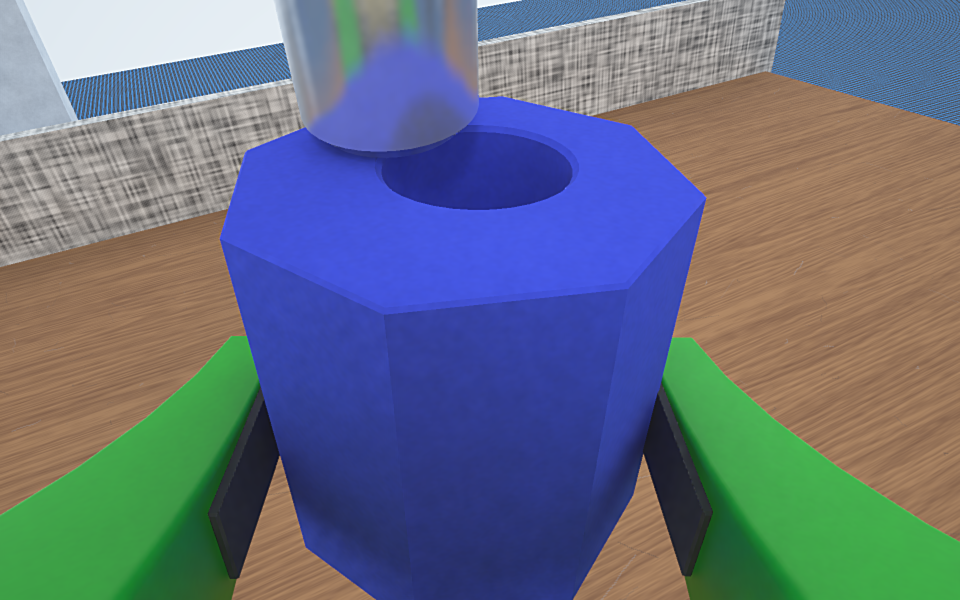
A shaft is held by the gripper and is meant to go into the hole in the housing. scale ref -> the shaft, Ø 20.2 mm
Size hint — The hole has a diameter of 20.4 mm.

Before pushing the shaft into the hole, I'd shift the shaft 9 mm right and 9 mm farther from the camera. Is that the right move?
Not yet. That move goes the wrong way. Swing the shaft's rear end 8 degrees farther from the camera, pivoting on its tip. Move the shaft 9 mm right and 9 mm closer to the camera. Then slide it straight in.
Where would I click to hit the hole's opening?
(477, 161)
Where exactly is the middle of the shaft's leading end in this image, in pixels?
(392, 120)
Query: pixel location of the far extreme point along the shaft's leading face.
(393, 88)
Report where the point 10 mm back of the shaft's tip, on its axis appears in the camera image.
(382, 33)
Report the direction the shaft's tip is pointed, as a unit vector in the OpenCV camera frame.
[0.01, 0.71, 0.70]
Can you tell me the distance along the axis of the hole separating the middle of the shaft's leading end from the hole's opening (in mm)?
1 mm
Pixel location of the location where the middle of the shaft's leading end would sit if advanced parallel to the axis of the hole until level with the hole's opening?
(393, 131)
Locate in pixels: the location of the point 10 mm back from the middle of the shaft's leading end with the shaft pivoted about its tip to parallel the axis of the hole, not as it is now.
(385, 29)
